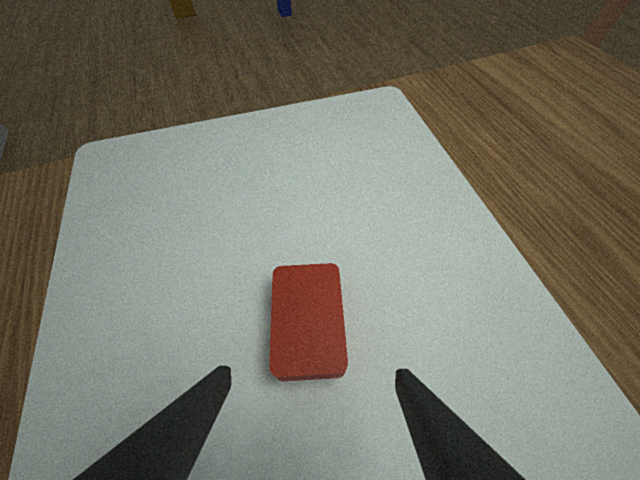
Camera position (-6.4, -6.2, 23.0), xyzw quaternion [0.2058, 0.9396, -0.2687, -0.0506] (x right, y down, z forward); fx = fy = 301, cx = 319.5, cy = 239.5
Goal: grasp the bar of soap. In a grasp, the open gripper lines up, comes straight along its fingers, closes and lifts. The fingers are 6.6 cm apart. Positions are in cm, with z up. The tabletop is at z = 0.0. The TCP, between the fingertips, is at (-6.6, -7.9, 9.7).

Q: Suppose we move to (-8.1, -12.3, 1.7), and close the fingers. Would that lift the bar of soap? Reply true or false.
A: true

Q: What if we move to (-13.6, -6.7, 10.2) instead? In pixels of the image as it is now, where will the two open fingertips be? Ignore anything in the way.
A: (397, 328) and (557, 330)

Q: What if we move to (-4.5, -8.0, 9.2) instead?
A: (182, 400) and (344, 403)
